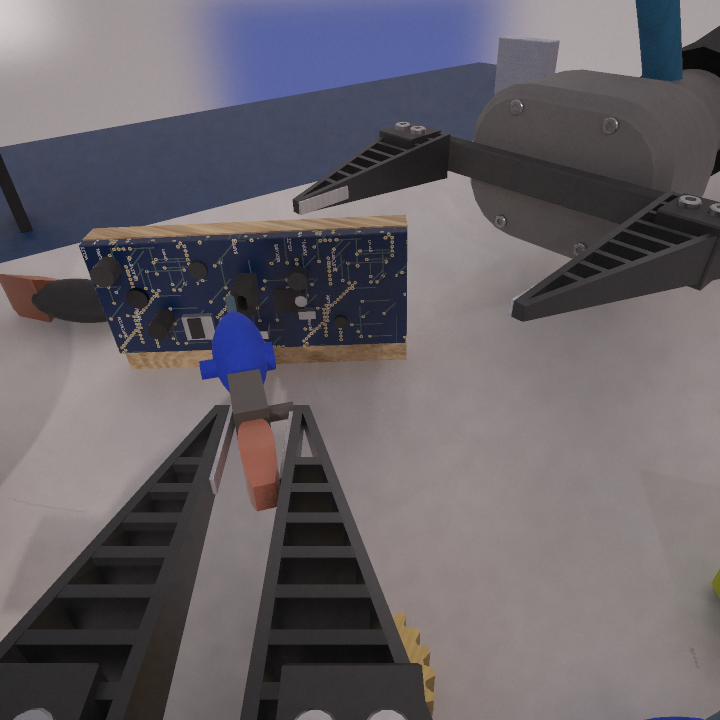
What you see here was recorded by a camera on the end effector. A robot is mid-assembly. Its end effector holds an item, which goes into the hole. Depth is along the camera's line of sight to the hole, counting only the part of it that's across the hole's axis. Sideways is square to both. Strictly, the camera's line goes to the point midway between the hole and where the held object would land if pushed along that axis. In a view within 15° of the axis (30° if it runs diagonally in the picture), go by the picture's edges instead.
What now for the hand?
Swing the item's tail end 14° to the left and 7° further from the camera, pivoting on its tip. Roll it 3° anticlockwise, as seen from its tail end. Move the item 3.3 mm to the right and 3.9 mm further from the camera. Then guide it straight in.
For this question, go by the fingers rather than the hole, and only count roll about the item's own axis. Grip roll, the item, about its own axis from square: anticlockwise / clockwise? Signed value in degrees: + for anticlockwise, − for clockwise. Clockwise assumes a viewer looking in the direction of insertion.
0
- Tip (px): (230,302)
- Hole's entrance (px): (242,303)
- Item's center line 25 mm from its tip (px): (239,351)
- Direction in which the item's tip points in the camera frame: [-0.27, -0.56, 0.78]
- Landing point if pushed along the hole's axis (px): (235,289)
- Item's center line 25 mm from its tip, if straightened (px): (210,355)
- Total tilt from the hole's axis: 16°
